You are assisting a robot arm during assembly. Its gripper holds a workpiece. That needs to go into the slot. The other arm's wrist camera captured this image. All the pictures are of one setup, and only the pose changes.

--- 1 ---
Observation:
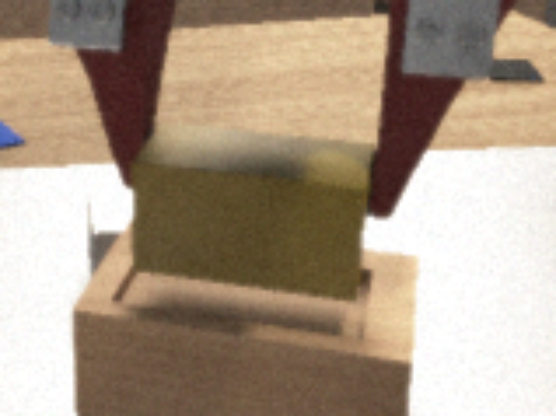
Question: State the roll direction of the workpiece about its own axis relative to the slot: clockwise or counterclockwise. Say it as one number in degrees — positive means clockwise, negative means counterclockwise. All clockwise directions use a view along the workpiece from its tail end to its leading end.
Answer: 0
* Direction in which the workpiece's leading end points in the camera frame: [0.01, 0.93, 0.37]

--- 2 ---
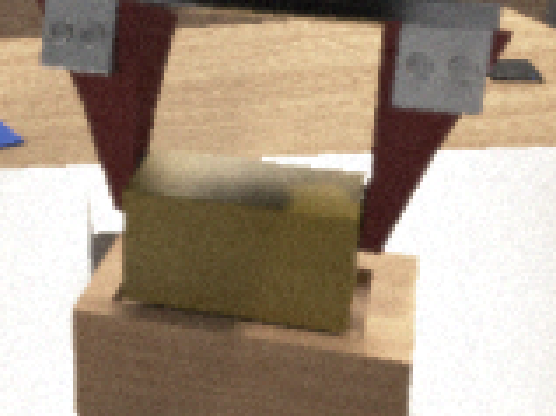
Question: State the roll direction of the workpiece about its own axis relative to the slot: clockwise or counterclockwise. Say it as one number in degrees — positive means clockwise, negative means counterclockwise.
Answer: 0
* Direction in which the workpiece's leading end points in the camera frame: [0.01, 0.93, 0.37]

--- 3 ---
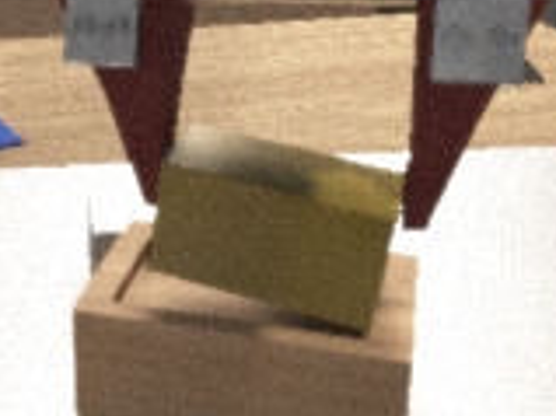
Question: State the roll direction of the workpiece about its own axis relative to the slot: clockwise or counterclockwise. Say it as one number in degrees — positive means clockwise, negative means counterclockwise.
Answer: 2
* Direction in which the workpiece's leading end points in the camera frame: [-0.11, 0.91, 0.40]

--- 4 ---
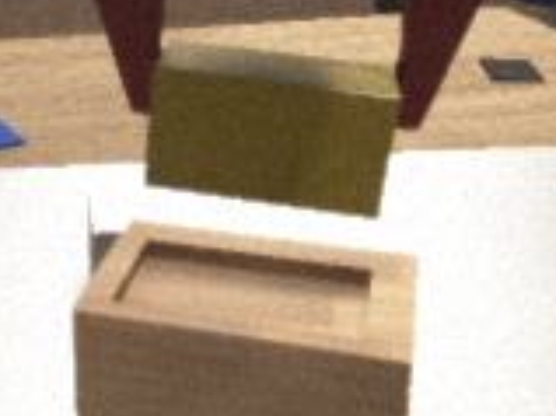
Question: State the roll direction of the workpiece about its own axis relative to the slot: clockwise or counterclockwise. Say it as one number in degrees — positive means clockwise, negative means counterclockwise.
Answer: -6
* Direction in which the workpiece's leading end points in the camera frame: [-0.07, 0.94, 0.34]

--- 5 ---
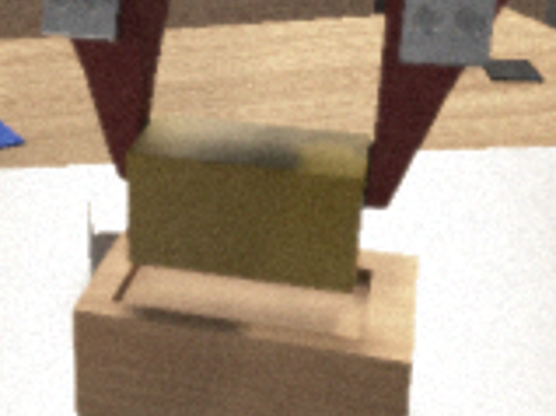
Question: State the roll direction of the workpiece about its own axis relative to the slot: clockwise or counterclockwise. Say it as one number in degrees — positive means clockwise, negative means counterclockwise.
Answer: 0
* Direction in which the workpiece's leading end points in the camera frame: [0.01, 0.93, 0.37]

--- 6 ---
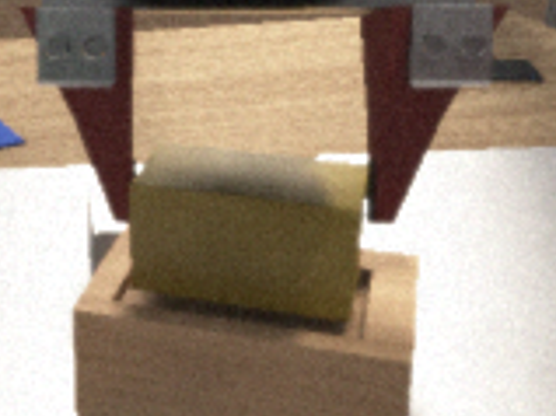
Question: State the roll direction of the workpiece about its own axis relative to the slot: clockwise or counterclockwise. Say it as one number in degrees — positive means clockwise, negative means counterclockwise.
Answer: 0
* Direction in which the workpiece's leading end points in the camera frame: [0.01, 0.93, 0.37]

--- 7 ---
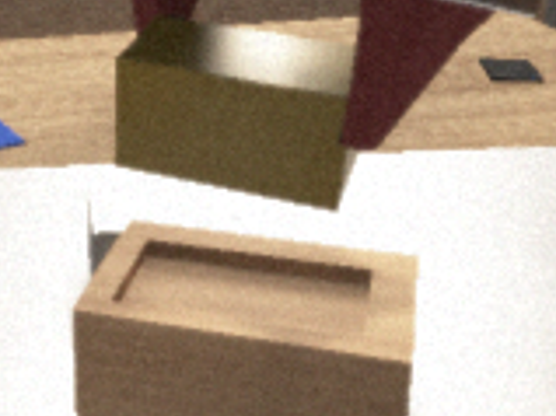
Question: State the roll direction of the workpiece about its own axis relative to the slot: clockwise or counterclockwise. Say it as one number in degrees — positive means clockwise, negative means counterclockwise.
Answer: 4
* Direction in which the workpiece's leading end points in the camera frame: [0.00, 0.87, 0.49]
